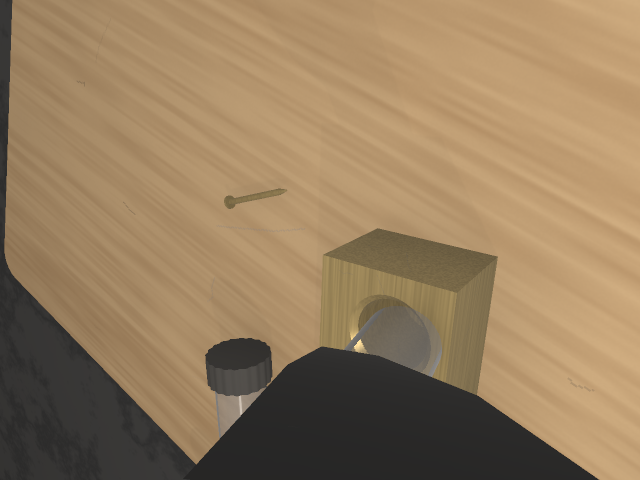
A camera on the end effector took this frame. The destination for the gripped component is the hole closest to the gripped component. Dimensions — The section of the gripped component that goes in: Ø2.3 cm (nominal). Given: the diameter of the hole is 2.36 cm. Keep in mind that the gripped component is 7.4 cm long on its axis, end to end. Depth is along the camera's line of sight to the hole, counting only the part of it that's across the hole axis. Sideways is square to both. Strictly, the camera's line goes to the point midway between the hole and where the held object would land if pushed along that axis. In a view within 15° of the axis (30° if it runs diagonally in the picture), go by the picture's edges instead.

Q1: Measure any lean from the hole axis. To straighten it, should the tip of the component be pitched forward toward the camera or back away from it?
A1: The tip should be pitched forward toward the camera.

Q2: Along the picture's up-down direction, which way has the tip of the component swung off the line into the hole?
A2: Upward

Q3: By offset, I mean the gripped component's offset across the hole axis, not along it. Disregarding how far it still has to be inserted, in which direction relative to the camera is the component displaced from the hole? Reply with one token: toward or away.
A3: toward

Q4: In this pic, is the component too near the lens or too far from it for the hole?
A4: Too near

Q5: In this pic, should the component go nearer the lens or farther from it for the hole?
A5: Farther
